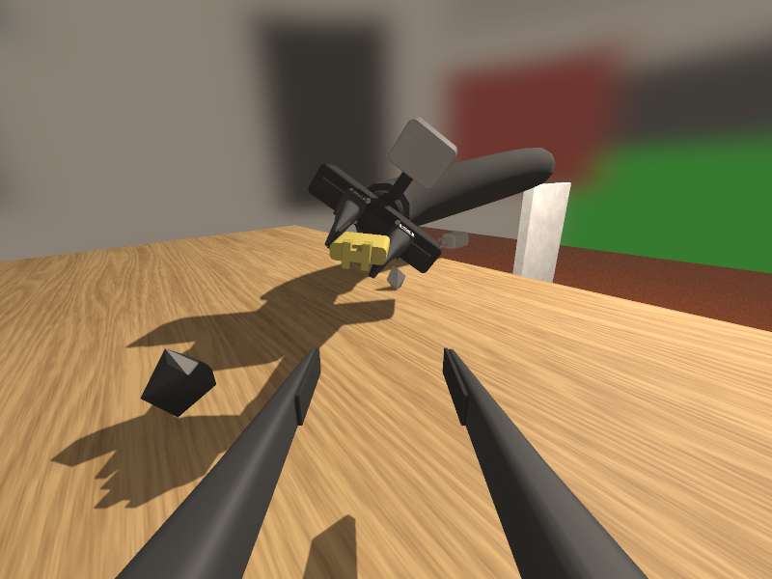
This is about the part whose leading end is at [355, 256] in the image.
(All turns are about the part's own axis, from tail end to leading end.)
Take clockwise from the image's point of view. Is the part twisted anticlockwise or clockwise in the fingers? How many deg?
Anticlockwise, 30°
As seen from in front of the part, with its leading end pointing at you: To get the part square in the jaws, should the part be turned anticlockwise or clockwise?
Clockwise
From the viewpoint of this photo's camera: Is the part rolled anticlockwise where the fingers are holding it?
Yes
